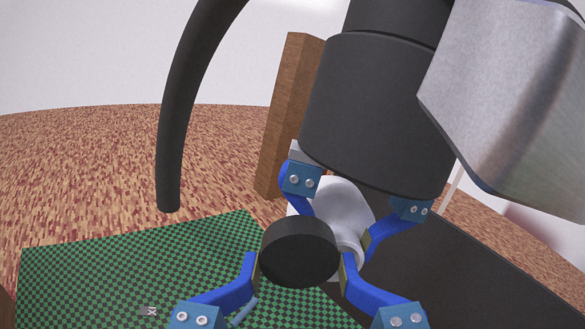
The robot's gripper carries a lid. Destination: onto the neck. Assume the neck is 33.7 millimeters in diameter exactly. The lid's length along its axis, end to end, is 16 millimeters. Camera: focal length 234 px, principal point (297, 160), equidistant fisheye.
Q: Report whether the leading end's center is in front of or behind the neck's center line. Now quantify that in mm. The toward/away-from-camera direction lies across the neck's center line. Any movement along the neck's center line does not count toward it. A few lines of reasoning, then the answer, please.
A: Leading end at (298, 244), neck at (337, 263)
Gap along the axis ≈ 2.3 mm
Pushed straight on, it lands at (298, 241)
Its miss has a component of 25.7 px toward the viewer
Scale that way ≈ 1.33 px/mm
Offset = 25.7 / 1.33 = 19.3 mm
Final answer: 19.3 mm in front

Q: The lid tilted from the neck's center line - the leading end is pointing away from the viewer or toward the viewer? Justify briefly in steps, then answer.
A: Leading end at (298, 244)
10 mm back along its center line: (299, 257)
If it were straight, that would be at (298, 255)
The difference has a component of 1.4 px away from the viewer
At about 1.49 px/mm, that's 1.4 / 1.49 = 0.9 mm
Its back end leans asin(0.9 / 10) = 5° that way, so its leading end points toward the viewer
Final answer: toward

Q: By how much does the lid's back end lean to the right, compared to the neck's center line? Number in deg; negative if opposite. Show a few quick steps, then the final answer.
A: Leading end at (298, 244)
10 mm back along its center line: (299, 257)
If it were straight, that would be at (298, 255)
The difference has a component of 0.8 px to the right
At about 1.96 px/mm, that's 0.8 / 1.96 = 0.4 mm
Its back end leans asin(0.4 / 10) = 2° that way, so its leading end points to the left
Final answer: 2

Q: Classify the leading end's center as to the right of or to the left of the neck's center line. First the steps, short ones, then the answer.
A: Leading end at (298, 244), neck at (337, 263)
Gap along the axis ≈ 2.3 mm
Pushed straight on, it lands at (298, 241)
Its miss has a component of 36.3 px to the left
Scale that way ≈ 1.75 px/mm
Offset = 36.3 / 1.75 = 20.7 mm
Final answer: left
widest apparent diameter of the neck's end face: 54 px
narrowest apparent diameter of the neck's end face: 39 px
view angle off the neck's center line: 42°
